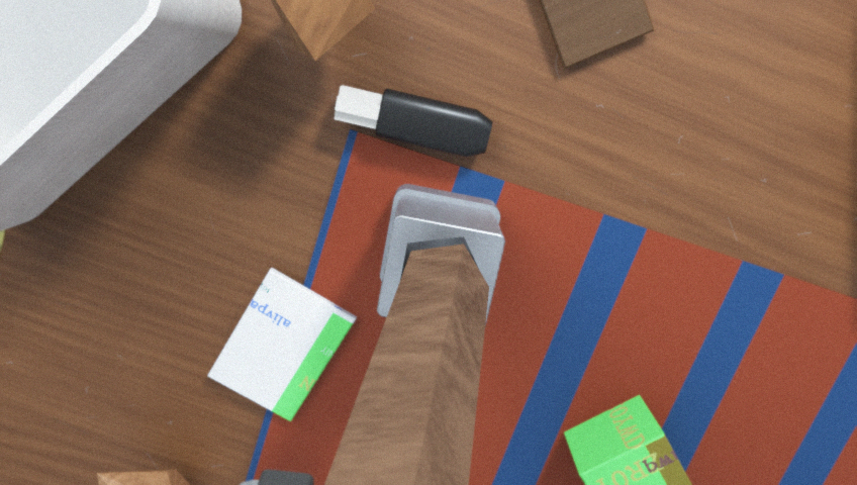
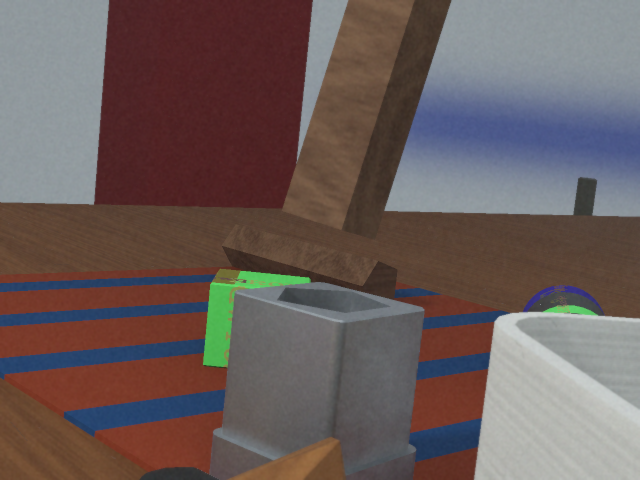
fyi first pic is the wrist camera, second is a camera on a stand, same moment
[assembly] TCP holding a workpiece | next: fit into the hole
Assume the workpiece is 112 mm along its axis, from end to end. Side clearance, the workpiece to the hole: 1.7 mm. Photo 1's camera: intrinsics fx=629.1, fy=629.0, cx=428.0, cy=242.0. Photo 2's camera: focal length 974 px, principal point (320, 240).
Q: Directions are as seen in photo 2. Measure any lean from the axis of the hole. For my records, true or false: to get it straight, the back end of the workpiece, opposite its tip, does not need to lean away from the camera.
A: True

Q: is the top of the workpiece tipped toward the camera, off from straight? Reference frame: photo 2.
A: no

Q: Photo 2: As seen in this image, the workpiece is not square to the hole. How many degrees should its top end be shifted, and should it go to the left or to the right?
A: 12 degrees, to the left

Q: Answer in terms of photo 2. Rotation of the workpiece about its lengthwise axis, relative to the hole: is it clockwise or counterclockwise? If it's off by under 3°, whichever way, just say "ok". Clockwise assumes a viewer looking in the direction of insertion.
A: Counterclockwise

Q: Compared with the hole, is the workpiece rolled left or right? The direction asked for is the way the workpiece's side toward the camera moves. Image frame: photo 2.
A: Right

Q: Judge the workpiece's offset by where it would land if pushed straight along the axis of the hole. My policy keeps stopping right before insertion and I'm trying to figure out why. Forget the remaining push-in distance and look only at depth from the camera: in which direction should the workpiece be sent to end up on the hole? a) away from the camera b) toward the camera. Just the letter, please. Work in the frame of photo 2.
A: a

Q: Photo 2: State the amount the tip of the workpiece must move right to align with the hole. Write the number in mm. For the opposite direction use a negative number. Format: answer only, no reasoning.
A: 3.4

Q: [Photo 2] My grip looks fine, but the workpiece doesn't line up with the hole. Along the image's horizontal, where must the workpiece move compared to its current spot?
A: To the right of it.
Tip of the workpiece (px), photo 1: (444, 279)
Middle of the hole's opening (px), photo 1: (440, 276)
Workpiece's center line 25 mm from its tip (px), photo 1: (432, 329)
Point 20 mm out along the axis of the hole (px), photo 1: (440, 299)
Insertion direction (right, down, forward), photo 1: [0.01, -0.26, 0.97]
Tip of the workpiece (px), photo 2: (323, 223)
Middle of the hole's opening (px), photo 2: (330, 299)
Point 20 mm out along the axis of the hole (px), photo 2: (339, 216)
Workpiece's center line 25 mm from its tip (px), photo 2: (356, 121)
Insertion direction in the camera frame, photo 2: [-0.10, 0.99, 0.13]
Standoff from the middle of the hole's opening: 18.4 mm
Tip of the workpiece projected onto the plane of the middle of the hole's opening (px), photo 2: (315, 301)
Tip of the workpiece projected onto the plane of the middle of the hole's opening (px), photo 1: (443, 261)

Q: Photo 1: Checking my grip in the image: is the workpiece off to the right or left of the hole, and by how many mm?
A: Right, 1.3 mm

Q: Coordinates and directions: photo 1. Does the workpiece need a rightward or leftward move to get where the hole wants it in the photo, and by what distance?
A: Leftward, 1.3 mm
